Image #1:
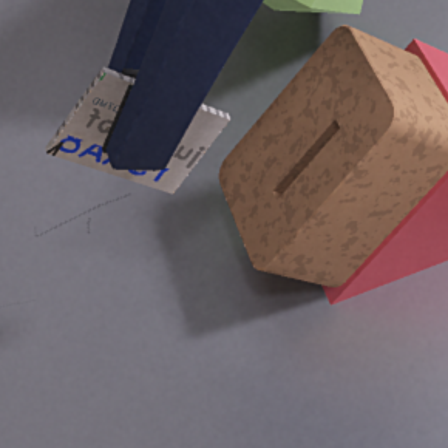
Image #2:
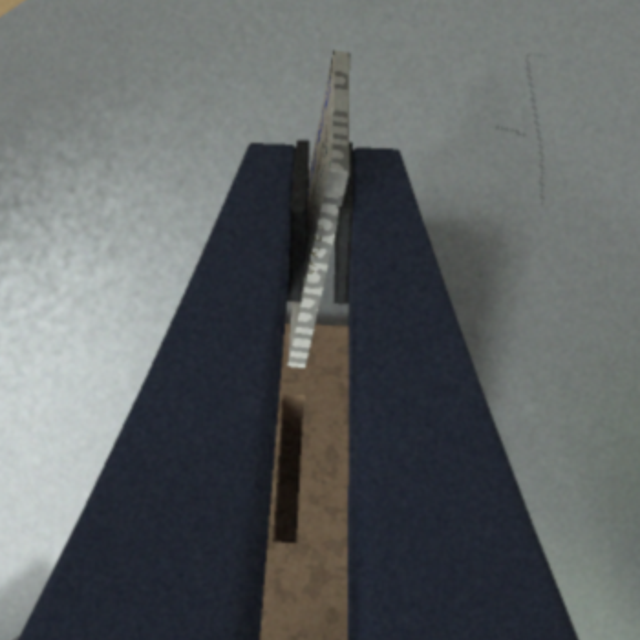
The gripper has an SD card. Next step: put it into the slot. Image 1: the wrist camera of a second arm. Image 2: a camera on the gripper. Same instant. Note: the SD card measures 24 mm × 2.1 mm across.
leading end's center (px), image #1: (201, 154)
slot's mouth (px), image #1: (305, 160)
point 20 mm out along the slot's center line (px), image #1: (241, 139)
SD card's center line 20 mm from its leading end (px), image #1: (123, 127)
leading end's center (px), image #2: (299, 300)
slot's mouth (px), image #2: (289, 464)
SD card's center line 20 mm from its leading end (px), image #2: (324, 185)
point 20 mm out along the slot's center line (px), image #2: (291, 374)
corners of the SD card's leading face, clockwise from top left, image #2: (295, 239), (310, 241), (304, 369), (288, 366)
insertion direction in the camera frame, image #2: [-0.04, 0.74, 0.67]
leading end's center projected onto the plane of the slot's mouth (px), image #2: (296, 420)
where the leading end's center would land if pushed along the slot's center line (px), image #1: (285, 180)

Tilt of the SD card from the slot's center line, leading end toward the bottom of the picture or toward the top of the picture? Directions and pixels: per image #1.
down

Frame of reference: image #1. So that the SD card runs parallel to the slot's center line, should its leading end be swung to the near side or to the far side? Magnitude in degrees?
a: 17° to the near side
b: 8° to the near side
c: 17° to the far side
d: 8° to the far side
d

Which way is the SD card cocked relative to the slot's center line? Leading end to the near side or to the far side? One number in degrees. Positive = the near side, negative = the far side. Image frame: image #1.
8

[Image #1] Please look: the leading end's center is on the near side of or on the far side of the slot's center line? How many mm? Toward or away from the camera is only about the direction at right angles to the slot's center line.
5.0 mm to the far side

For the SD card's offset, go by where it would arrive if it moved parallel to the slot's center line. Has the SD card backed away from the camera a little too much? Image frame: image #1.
Yes
